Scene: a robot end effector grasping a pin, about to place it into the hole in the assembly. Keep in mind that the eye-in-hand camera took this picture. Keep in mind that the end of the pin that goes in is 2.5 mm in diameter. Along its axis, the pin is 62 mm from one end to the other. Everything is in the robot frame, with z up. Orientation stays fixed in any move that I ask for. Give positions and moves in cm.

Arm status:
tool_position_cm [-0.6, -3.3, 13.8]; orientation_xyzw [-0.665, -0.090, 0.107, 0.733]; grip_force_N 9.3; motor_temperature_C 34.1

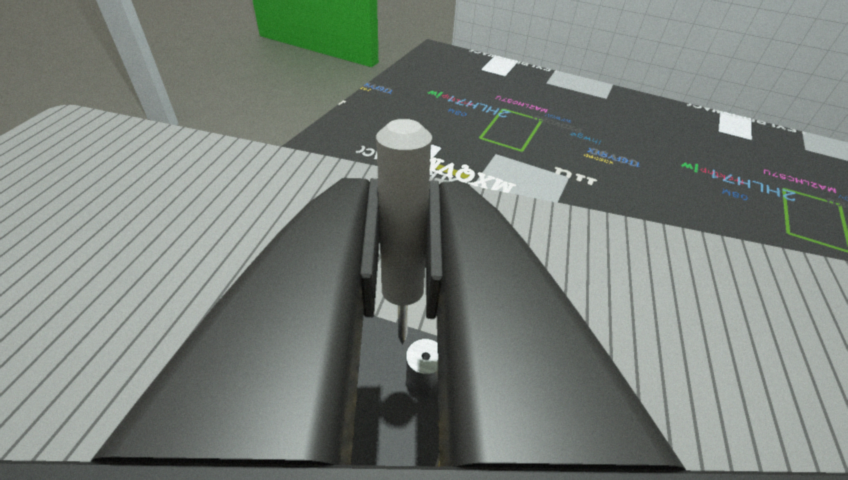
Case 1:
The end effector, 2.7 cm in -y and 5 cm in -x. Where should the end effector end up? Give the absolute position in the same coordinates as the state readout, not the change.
[-5.6, -6.0, 13.8]

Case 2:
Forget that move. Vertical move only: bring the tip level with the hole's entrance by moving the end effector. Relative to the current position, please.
[0.0, 0.0, -1.5]
